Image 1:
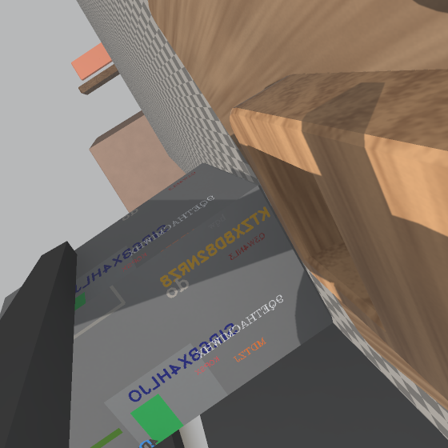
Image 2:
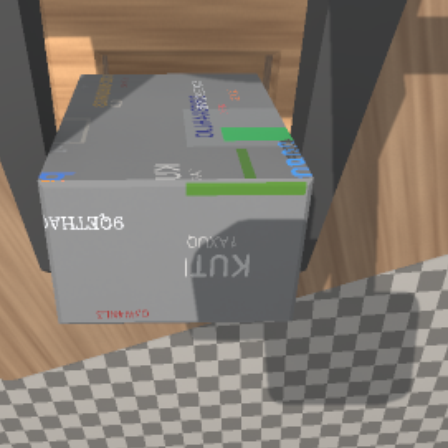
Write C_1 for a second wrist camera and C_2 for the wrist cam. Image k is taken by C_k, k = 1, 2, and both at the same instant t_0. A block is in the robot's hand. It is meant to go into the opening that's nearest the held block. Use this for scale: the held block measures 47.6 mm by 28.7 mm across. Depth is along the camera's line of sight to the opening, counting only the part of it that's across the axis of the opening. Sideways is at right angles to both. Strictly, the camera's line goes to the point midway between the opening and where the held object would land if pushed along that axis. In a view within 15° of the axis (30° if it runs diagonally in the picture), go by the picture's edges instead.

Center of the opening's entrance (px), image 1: (307,226)
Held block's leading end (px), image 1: (264,233)
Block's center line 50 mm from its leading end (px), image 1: (127,326)
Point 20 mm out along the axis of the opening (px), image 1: (246,257)
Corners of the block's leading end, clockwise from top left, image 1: (207,164), (260,185), (331,315), (266,264)
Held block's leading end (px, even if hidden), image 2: (169,129)
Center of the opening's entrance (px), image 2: (186,112)
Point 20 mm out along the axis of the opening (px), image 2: (187,143)
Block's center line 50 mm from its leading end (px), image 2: (172,196)
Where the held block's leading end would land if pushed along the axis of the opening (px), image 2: (169,111)
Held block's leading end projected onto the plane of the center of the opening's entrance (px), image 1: (301,213)
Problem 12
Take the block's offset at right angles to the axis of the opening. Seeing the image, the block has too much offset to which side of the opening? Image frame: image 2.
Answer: The left
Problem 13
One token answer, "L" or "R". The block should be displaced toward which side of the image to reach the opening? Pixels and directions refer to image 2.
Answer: R
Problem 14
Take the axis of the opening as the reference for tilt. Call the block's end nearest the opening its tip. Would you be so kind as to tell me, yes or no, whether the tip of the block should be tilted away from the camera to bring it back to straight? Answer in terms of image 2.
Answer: No
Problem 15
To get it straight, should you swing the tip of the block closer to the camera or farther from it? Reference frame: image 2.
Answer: closer
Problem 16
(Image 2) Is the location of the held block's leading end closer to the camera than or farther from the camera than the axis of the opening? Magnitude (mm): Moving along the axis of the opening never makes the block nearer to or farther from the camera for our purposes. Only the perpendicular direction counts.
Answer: Closer, 0.3 mm
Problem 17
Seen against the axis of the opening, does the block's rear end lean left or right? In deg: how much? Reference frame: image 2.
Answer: Right, 1°
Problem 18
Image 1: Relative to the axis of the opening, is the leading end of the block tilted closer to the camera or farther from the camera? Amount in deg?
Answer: Farther, 6°
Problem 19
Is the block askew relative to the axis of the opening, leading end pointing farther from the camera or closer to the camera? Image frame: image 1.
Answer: Farther
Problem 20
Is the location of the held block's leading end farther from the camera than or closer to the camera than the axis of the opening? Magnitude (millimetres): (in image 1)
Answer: Closer, 3.4 mm
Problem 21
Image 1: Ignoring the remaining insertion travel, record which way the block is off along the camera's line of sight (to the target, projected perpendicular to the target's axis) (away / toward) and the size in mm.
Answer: Toward, 3.4 mm
